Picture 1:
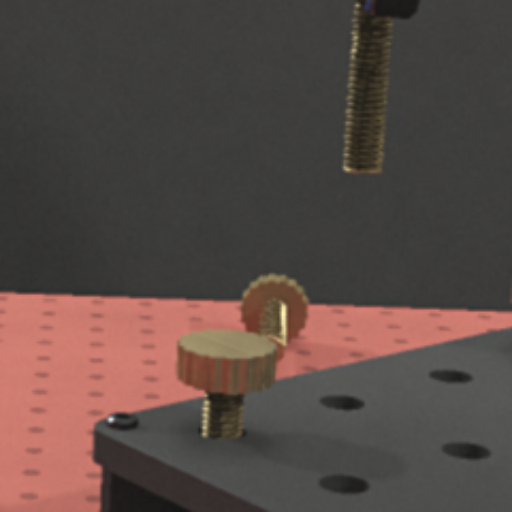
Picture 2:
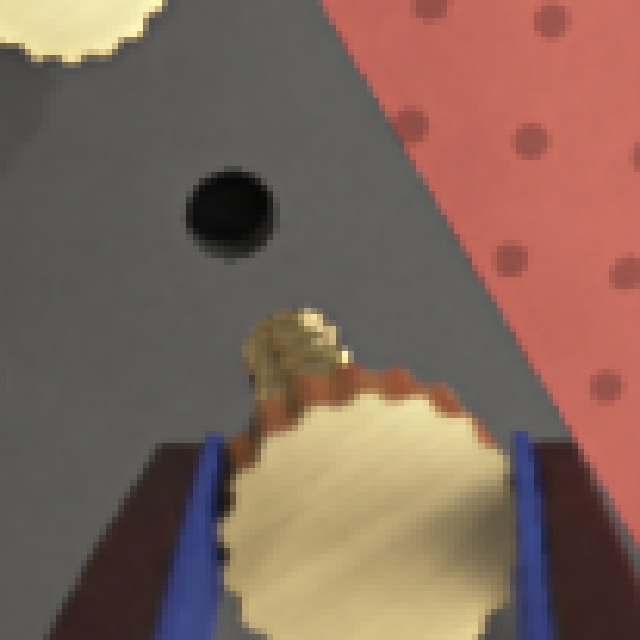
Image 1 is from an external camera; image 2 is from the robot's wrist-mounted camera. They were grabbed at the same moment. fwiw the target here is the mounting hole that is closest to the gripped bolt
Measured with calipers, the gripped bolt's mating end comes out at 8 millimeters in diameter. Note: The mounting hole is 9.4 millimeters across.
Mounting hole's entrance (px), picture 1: (342, 402)
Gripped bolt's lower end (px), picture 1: (362, 170)
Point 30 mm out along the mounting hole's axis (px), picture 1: (352, 261)
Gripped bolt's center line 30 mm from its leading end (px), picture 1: (372, 19)
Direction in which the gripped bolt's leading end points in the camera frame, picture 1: [-0.02, 0.96, 0.27]
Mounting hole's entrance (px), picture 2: (231, 215)
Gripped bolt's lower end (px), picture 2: (291, 354)
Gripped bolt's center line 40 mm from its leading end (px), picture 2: (365, 522)
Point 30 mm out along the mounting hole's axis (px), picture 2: (263, 289)
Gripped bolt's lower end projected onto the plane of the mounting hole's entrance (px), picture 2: (232, 221)
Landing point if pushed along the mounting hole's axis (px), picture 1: (344, 402)
